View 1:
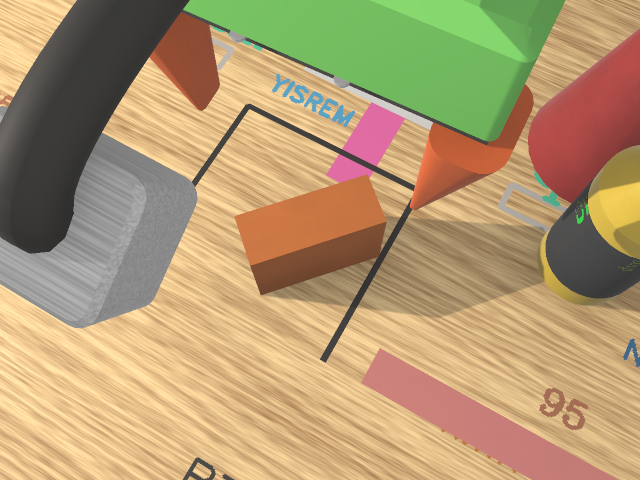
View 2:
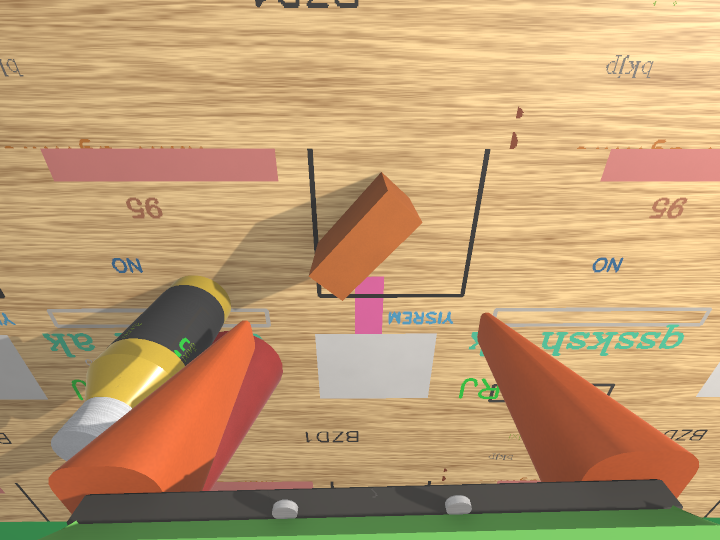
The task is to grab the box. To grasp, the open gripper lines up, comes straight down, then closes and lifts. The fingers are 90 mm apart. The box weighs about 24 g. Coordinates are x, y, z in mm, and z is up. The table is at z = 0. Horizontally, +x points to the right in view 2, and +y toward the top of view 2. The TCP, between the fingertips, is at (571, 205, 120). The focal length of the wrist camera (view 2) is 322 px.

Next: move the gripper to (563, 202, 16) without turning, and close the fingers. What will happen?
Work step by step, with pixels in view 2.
Open fingertips: (286, 241) and (416, 236)
Their height above the table: 16 mm
Way in: clear.
The fingers overlap it by 36 mm from their tips.
Width at the pads: 38 mm
Once gripped, the pads press on it head-on.
Weight: about 24 g
Center of mass: (362, 234), 10 mm horizontally from the middle of where it's gripped
The pads can hold that.
Answer: It's held firmly, and lifts cleanly.
